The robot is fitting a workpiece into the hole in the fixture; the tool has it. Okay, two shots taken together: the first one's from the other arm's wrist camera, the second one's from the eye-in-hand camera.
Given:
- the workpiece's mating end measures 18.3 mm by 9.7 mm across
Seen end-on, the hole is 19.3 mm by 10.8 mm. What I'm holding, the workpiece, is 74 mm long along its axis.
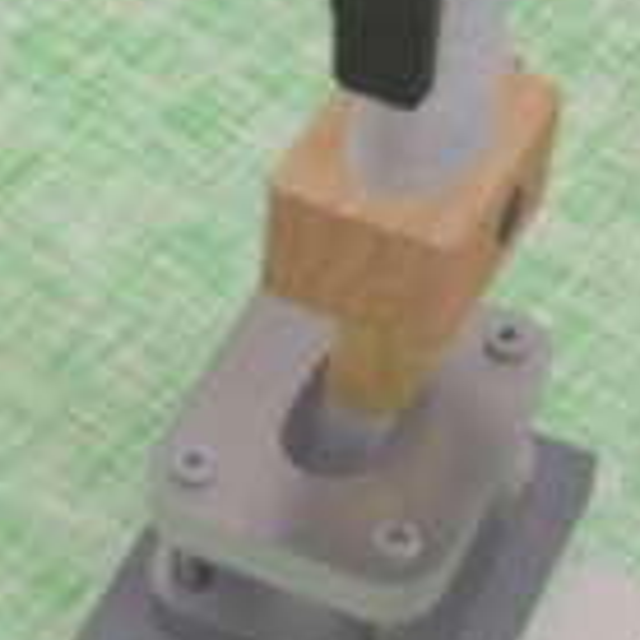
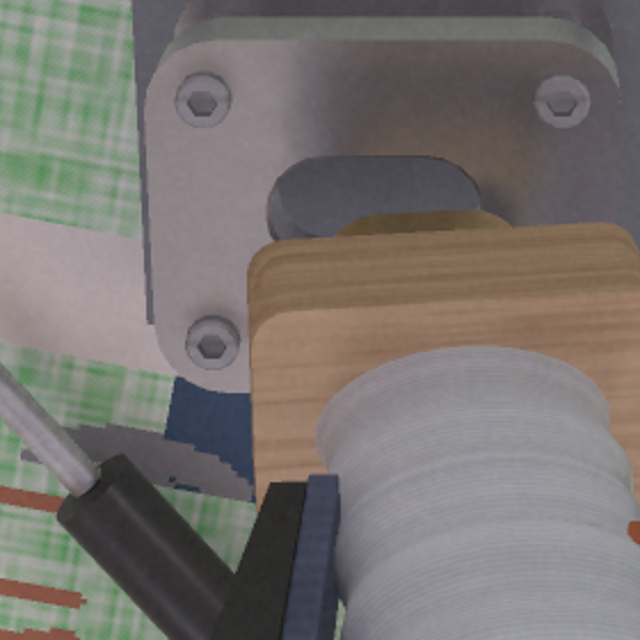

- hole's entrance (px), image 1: (345, 410)
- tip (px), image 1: (385, 368)
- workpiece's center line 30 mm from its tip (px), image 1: (418, 149)
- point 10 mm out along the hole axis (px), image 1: (349, 350)
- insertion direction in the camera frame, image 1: [-0.06, 0.60, 0.80]
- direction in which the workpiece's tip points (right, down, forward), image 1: [-0.12, 0.69, 0.71]
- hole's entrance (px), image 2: (376, 214)
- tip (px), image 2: (422, 259)
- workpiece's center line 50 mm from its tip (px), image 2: (494, 553)
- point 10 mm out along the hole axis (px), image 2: (369, 259)
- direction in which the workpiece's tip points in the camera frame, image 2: [-0.14, -0.28, 0.95]
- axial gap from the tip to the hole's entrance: 4 mm
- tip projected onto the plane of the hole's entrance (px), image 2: (423, 241)
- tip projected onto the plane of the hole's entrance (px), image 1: (383, 391)

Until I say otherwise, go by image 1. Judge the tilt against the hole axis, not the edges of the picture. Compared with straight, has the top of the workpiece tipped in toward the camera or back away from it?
It has tipped 7.4 degrees back away from the camera.

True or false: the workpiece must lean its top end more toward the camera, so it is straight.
True

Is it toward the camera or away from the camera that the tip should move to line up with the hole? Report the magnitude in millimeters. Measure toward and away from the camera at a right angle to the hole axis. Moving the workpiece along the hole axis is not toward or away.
toward, 3 mm

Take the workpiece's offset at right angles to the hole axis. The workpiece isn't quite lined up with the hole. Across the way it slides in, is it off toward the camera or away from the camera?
away

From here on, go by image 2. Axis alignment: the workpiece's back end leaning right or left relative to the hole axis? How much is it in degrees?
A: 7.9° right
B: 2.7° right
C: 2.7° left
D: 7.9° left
A

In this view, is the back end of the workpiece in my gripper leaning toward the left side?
No
